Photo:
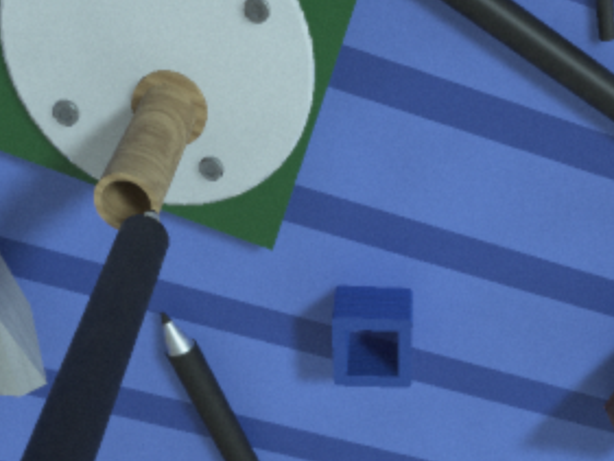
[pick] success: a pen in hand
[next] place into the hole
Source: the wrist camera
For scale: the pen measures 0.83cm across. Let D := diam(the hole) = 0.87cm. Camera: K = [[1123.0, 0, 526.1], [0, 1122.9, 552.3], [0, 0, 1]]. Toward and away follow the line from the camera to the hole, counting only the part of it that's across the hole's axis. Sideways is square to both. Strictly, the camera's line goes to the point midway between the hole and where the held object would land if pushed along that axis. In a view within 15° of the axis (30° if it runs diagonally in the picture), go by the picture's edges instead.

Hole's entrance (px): (126, 203)
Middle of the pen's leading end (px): (154, 211)
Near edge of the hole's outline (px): (135, 183)
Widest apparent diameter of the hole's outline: 53 px
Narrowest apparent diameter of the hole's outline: 43 px
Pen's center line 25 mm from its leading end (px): (128, 278)
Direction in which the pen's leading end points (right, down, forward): [-0.09, -0.65, 0.75]
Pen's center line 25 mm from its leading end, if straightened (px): (126, 278)
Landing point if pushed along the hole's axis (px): (156, 205)
